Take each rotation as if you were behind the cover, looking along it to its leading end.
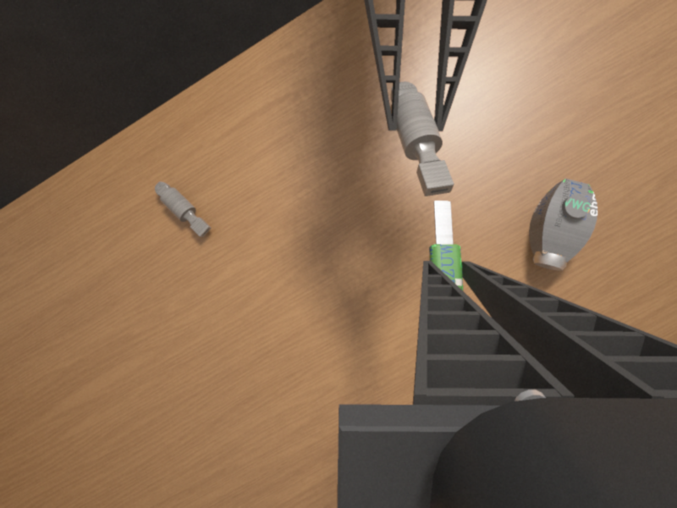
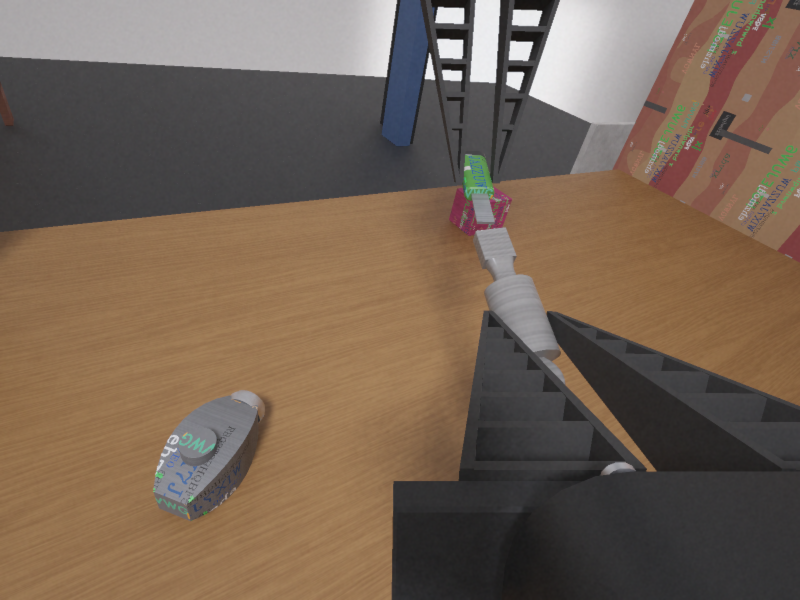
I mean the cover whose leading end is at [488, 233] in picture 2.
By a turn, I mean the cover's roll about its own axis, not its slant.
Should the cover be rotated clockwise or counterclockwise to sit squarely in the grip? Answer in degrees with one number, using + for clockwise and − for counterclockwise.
-1.3
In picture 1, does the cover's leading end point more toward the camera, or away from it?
Toward
